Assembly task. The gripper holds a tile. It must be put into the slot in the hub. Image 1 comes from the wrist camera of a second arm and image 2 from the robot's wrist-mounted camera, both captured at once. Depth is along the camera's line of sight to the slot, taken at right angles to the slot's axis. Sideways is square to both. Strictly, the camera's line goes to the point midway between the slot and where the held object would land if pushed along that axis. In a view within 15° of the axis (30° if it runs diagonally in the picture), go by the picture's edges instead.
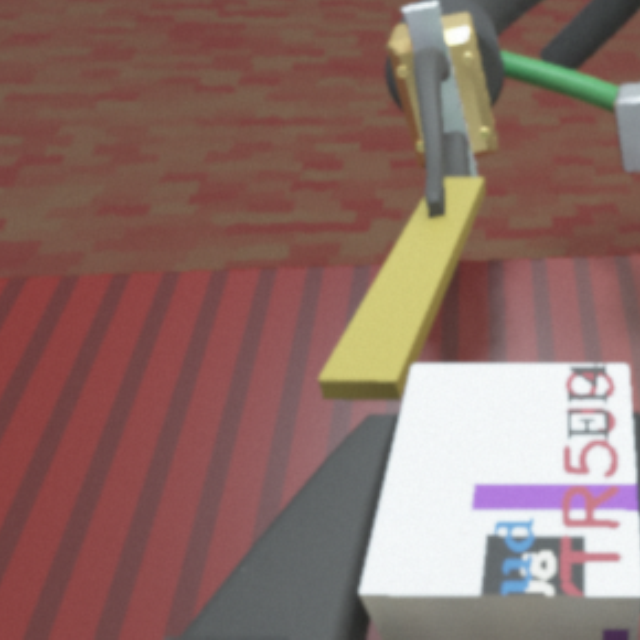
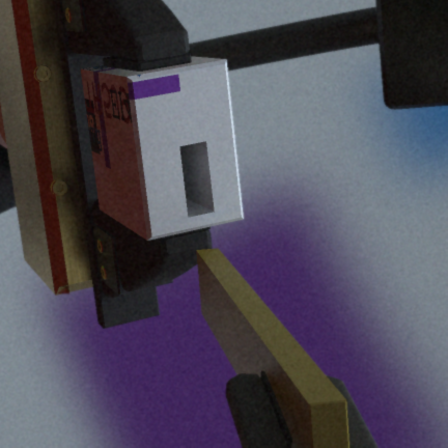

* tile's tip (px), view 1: [359, 390]
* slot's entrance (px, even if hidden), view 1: [485, 395]
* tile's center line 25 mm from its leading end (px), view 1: [400, 306]
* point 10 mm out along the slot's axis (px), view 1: [491, 348]
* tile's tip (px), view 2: [209, 280]
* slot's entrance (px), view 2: [197, 179]
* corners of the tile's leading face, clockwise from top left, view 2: [196, 250], [217, 247], [223, 311], [201, 313]
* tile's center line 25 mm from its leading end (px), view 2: [233, 315]
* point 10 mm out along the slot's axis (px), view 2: [217, 187]
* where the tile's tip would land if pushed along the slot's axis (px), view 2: [207, 279]
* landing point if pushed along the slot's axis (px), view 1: [357, 395]
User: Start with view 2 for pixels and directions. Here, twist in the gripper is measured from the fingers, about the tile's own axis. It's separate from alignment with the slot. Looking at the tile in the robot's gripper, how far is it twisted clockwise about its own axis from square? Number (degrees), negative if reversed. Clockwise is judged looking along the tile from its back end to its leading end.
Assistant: -6
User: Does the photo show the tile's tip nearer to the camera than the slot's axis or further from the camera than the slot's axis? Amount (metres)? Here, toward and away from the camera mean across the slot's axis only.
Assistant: further, 0.0144 m
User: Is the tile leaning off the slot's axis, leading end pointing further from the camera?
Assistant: yes
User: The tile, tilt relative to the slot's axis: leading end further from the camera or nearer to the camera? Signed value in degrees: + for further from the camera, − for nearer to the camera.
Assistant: +14
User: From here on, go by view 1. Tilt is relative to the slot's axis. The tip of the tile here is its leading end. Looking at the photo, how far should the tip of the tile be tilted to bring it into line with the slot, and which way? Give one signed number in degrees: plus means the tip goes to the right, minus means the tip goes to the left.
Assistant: 7°
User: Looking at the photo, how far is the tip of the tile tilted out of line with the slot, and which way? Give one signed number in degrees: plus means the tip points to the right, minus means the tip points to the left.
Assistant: -7°
